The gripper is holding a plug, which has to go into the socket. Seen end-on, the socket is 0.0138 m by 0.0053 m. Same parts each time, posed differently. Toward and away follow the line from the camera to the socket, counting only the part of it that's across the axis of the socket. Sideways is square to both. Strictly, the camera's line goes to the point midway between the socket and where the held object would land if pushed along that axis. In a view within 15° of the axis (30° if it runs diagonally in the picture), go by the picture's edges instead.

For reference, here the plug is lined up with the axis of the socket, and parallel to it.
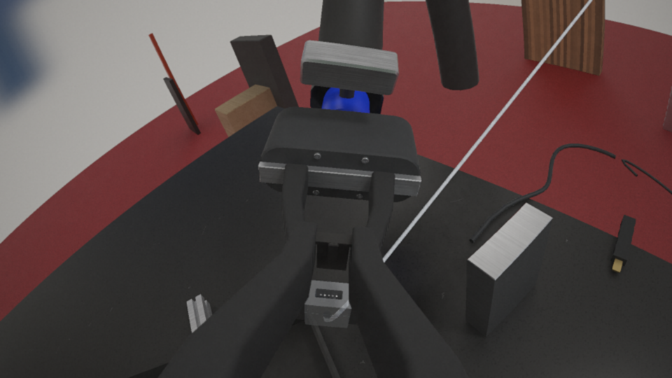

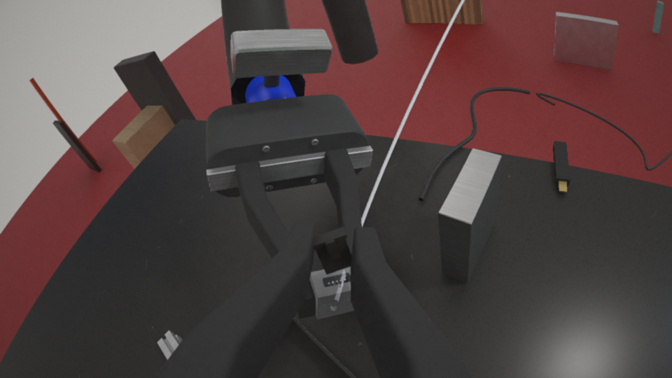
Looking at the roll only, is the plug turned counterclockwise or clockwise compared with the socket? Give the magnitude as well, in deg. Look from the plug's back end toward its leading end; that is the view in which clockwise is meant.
clockwise, 3°

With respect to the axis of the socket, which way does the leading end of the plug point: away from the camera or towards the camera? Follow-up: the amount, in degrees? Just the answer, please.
towards, 4°

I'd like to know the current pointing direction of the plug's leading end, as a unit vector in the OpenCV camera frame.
[0.24, 0.76, 0.60]

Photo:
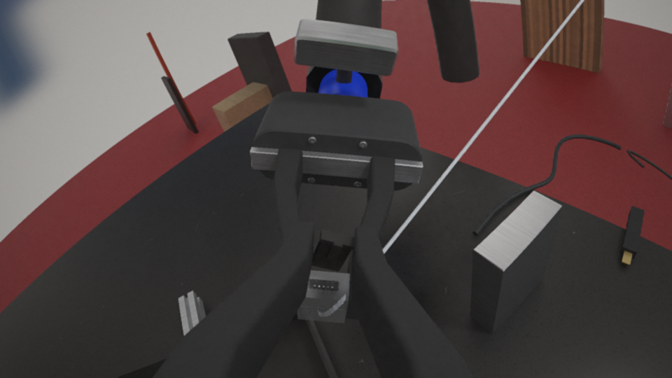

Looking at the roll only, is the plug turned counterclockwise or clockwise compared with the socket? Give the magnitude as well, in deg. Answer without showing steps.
0°

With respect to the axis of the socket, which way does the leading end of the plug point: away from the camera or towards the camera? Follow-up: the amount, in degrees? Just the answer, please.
towards, 1°

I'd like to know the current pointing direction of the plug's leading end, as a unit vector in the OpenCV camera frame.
[-0.31, 0.69, 0.65]

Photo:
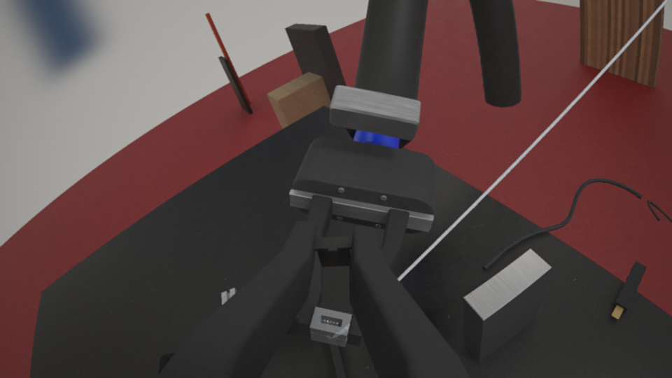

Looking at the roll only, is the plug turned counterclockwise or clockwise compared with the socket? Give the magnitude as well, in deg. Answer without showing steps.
counterclockwise, 13°

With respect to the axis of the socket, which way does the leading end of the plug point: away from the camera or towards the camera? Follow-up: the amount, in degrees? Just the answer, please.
away, 8°

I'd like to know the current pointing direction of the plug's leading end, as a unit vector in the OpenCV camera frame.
[0.07, 0.57, 0.82]

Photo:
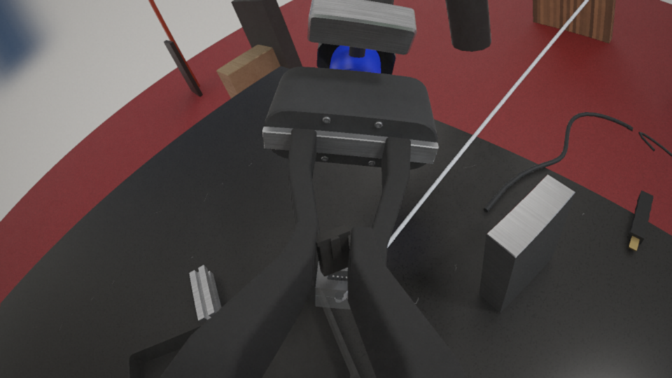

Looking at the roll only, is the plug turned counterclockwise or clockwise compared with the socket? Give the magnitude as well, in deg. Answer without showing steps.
counterclockwise, 30°

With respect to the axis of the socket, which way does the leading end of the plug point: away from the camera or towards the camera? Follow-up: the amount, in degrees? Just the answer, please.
towards, 18°

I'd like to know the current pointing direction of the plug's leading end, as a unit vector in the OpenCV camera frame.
[0.09, 0.85, 0.52]

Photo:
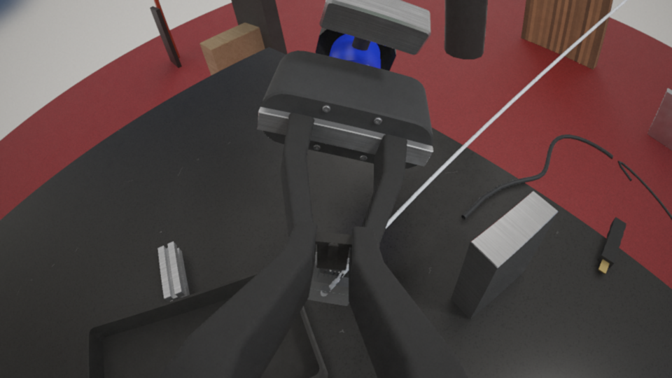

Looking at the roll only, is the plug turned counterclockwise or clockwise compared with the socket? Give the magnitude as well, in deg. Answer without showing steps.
counterclockwise, 1°

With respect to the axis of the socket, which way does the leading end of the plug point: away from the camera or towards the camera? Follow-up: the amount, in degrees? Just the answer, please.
towards, 5°

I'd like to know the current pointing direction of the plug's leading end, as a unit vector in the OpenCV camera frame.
[-0.07, 0.72, 0.69]

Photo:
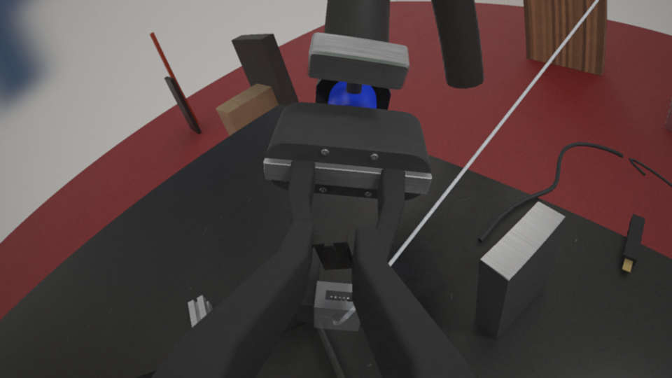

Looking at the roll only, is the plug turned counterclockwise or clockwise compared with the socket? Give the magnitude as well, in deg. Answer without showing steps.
0°

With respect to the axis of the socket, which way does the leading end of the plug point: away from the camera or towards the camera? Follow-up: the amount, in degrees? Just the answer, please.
away, 2°

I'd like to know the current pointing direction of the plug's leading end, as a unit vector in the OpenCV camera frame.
[0.20, 0.71, 0.68]
